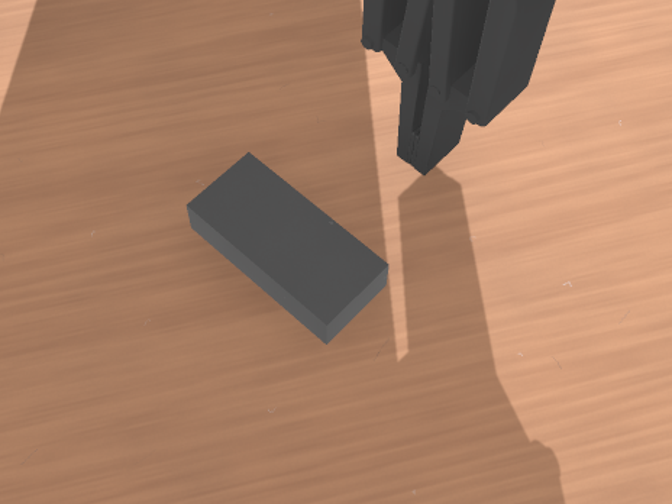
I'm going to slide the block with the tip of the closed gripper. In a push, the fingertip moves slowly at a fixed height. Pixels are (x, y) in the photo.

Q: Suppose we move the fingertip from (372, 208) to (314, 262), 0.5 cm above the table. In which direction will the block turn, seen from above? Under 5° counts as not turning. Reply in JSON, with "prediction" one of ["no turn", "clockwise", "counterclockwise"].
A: {"prediction": "clockwise"}
